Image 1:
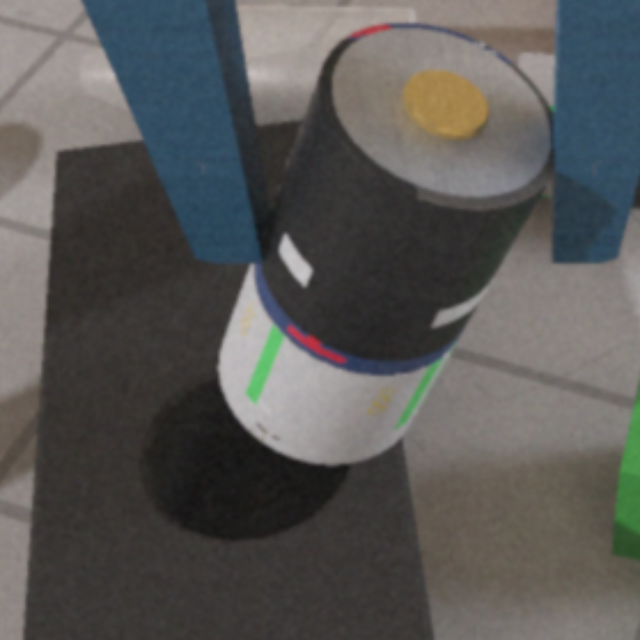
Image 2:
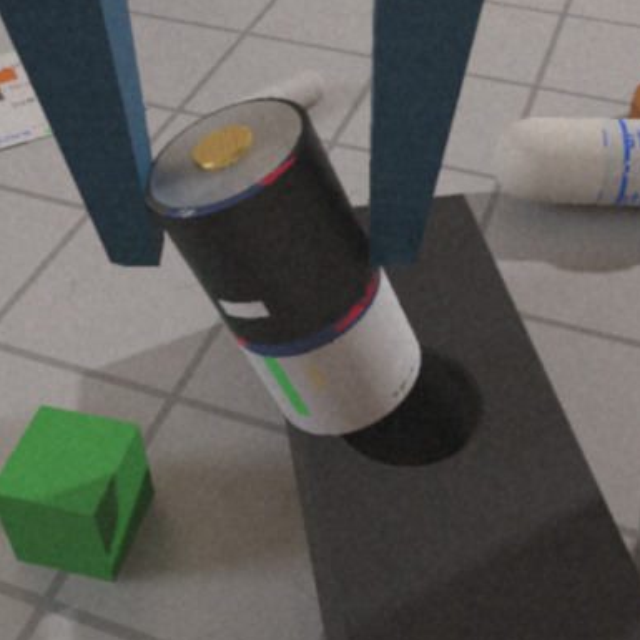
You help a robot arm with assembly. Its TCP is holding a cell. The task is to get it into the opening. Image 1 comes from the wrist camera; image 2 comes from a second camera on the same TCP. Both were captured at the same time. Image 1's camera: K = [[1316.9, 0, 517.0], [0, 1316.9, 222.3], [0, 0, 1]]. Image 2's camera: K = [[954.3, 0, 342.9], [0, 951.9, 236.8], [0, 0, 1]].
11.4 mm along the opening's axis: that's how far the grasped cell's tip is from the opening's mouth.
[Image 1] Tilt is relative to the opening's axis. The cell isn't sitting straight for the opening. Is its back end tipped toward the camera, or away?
Toward

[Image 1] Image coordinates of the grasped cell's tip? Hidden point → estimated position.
x=320, y=376

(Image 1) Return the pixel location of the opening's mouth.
x=250, y=445

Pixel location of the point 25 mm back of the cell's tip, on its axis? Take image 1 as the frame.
x=375, y=257

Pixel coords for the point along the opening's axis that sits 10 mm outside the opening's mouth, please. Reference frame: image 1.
x=239, y=401

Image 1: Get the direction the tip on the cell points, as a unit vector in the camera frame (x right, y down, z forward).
[-0.36, 0.63, 0.69]

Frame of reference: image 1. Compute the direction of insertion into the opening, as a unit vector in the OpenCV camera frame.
[0.00, 0.69, 0.73]

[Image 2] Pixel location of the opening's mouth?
x=404, y=401

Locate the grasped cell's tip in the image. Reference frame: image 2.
x=349, y=373

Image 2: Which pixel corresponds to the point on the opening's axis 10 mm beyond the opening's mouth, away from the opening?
x=407, y=365

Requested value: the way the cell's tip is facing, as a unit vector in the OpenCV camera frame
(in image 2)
[0.36, 0.71, 0.60]

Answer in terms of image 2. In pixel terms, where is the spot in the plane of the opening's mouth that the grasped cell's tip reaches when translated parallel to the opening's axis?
x=348, y=414

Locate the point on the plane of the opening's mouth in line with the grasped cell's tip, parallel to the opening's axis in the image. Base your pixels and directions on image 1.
x=329, y=427
